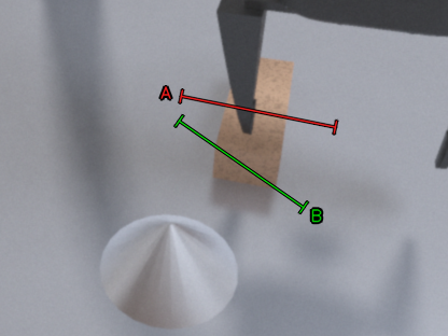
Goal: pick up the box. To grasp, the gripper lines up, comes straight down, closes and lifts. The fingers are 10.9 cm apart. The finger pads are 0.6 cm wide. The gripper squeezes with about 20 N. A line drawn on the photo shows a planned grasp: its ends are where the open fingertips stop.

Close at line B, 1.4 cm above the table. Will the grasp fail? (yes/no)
yes
